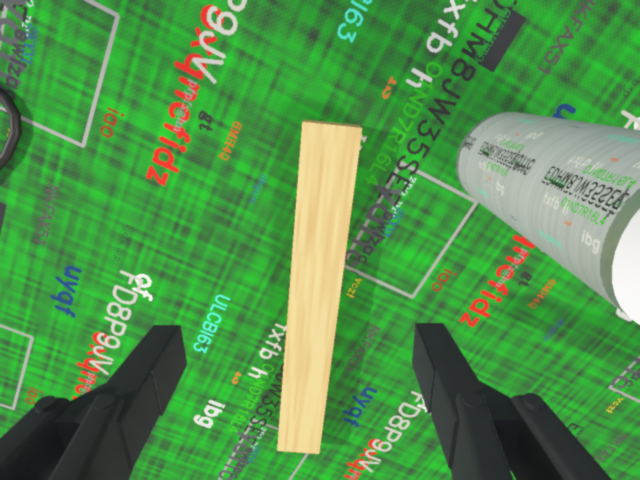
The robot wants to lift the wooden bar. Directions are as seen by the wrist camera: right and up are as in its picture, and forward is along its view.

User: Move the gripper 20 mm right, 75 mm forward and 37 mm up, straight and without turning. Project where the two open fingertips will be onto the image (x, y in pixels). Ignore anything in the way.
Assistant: (268, 240) and (417, 239)

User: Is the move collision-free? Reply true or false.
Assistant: true
